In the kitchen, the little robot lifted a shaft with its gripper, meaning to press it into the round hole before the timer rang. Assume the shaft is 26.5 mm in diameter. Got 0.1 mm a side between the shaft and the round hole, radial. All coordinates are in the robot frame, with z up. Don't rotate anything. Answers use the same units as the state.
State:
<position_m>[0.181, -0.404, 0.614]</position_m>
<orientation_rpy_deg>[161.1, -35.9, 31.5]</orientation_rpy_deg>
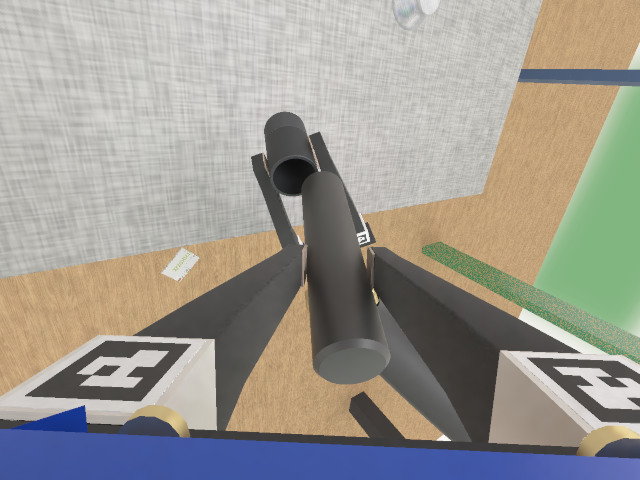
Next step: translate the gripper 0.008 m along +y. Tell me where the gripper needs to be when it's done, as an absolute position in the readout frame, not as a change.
[0.181, -0.396, 0.614]
